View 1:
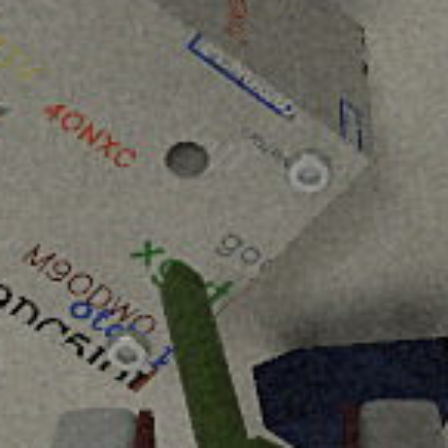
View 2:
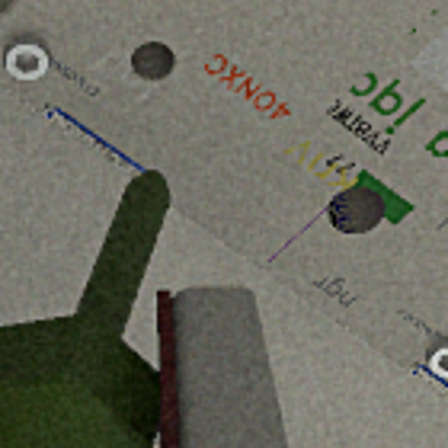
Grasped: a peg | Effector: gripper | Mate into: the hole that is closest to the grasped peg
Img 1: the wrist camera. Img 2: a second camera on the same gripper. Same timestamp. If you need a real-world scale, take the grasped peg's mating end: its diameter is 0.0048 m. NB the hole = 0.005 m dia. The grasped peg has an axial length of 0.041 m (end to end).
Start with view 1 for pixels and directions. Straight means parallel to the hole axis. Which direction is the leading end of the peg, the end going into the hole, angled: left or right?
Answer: left

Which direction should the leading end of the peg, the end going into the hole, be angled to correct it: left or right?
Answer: right
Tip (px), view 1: (177, 271)
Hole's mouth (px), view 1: (187, 161)
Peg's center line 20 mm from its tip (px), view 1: (212, 405)
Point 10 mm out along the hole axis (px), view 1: (181, 210)
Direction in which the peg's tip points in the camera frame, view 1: [-0.26, -0.48, 0.84]
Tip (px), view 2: (153, 180)
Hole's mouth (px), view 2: (153, 61)
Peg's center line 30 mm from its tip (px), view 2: (80, 370)
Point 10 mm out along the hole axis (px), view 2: (155, 110)
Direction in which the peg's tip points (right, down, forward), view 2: [0.20, -0.36, 0.91]
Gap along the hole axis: 22 mm
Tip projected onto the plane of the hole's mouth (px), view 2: (149, 65)
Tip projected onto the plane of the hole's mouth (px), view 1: (190, 157)
